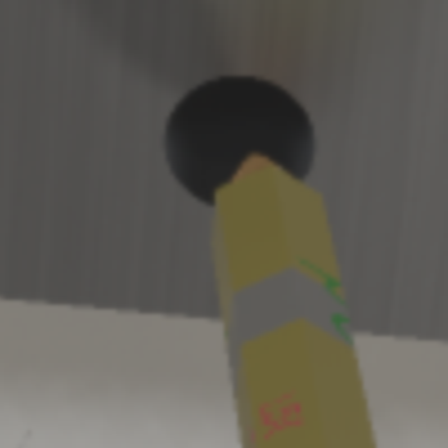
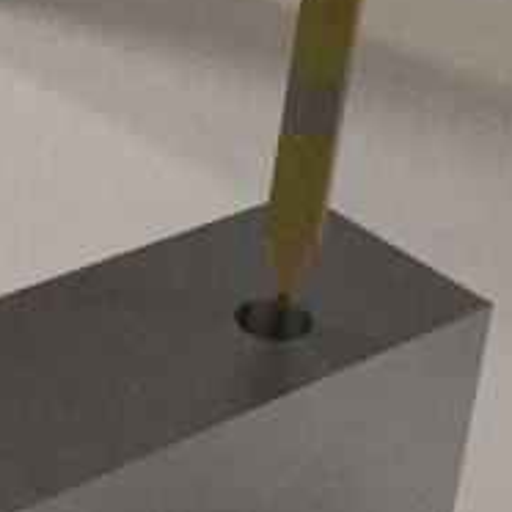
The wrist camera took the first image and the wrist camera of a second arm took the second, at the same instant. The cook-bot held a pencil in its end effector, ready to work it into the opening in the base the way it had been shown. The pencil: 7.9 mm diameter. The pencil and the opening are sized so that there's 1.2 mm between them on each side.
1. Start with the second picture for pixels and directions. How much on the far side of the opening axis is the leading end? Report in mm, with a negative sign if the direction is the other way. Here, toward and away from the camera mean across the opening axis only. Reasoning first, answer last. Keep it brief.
The second picture: leading end at (281, 305), opening at (273, 319)
The first picture: leading end at (255, 157), opening at (239, 144)
Let g be the gap along the axis, d the offset away from the second picture's camera, and s the offset to the right in the second picture
s ≈ 0.8 mm
In the second picture it looks 1.9 mm out along the axis: 0.85 g + 0.52 d = 1.9
In the first picture it looks 0.8 mm out along the axis: 0.44 g - 0.6 d + 0.66 s = 0.8
Solving: g = 1.7 mm, d = 0.8 mm
So: 0.8

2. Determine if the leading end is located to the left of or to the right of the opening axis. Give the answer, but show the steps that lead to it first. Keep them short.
Leading end at (281, 305), opening at (273, 319)
Gap along the axis ≈ 1.7 mm
Pushed straight in, it lands at (280, 317)
Its miss has a component of 6.0 px right
Scale that way ≈ 7.74 px/mm
Offset = 6.0 / 7.74 = 0.8 mm
So: Right

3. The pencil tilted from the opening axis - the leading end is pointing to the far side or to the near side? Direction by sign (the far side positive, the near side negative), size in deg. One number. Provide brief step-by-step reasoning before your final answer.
Leading end at (281, 305)
30 mm back along its center line: (318, 86)
If it were straight, that would be at (308, 94)
The difference has a component of 11.5 px to the far side
At about 3.47 px/mm, that's 11.5 / 3.47 = 3.3 mm
Its back end leans asin(3.3 / 30) = 6° that way, so its leading end points to the near side
So: -6
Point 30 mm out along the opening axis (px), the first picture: (220, 364)
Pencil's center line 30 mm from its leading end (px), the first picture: (292, 363)
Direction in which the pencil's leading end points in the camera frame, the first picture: [-0.13, -0.43, 0.89]
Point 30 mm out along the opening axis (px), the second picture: (299, 109)
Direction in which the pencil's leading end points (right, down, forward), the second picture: [-0.15, 0.89, 0.43]
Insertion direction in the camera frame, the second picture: [-0.11, 0.84, 0.53]
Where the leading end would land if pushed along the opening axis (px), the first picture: (256, 146)
